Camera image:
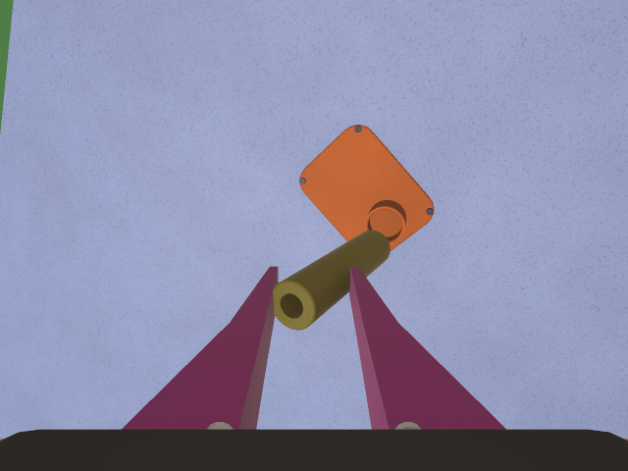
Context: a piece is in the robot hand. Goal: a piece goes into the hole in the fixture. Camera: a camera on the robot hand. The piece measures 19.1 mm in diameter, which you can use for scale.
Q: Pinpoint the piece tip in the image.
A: (372, 247)
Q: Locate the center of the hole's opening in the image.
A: (384, 226)
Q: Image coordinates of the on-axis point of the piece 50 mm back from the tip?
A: (330, 278)
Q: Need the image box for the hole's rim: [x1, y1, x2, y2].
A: [367, 209, 401, 242]
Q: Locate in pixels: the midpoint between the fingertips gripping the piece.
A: (314, 279)
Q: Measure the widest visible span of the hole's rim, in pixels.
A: 34 px
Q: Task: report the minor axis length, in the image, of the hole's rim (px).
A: 32 px
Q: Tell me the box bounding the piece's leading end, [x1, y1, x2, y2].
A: [356, 230, 390, 265]
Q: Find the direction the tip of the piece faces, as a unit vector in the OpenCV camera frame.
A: [0.48, -0.23, 0.85]
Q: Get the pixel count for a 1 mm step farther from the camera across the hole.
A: 1.5
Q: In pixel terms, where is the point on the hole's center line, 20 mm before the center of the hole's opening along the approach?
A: (381, 235)
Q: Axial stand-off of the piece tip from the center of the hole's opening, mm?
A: 44.3 mm
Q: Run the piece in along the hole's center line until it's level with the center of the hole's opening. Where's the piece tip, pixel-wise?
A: (380, 225)
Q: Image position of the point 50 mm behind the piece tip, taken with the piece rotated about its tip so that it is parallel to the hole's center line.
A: (359, 285)
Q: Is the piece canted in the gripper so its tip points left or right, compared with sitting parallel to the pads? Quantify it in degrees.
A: right, 29°
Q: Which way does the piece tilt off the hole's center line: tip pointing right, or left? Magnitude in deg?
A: right, 15°
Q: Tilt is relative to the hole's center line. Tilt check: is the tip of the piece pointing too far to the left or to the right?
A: right
